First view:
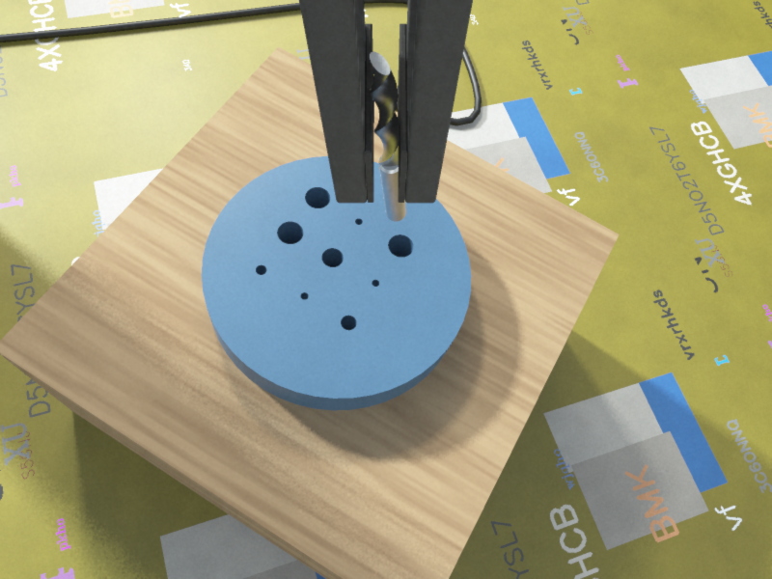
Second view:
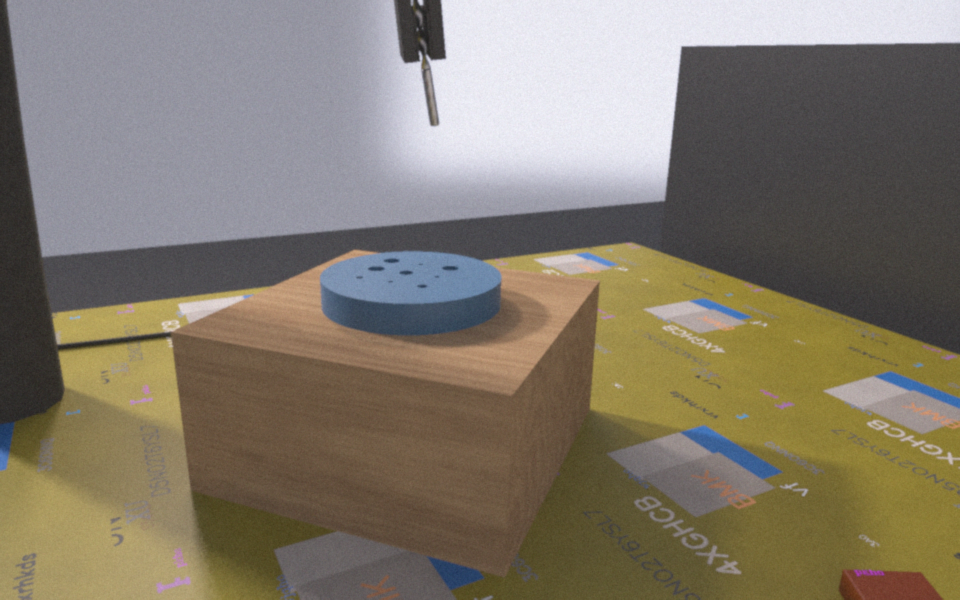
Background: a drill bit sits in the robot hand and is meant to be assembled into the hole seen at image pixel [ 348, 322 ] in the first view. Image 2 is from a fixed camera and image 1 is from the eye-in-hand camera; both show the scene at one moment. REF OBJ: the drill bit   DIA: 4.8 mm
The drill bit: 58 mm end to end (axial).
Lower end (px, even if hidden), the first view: [396, 212]
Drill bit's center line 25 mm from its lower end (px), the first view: [390, 164]
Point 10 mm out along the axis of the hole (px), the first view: [350, 311]
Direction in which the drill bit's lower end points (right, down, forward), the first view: [0.06, 0.28, 0.96]
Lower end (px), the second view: [434, 125]
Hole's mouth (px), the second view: [422, 286]
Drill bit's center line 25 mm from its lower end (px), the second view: [426, 71]
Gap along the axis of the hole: 80.6 mm
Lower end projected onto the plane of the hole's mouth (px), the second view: [434, 287]
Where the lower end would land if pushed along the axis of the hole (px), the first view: [365, 333]

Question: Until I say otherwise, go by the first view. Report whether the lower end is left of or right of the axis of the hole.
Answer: Right

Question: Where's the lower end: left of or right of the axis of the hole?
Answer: Right

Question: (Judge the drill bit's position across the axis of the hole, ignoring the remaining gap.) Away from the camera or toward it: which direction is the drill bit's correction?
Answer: Away from the camera.

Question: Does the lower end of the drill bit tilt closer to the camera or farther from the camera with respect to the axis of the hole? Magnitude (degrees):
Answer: 10 deg farther

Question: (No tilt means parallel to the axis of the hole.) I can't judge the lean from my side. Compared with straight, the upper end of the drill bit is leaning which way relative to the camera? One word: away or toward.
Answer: toward

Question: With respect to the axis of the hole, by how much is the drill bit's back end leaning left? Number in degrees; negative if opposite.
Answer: 8

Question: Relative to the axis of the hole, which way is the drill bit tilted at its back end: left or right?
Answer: Left
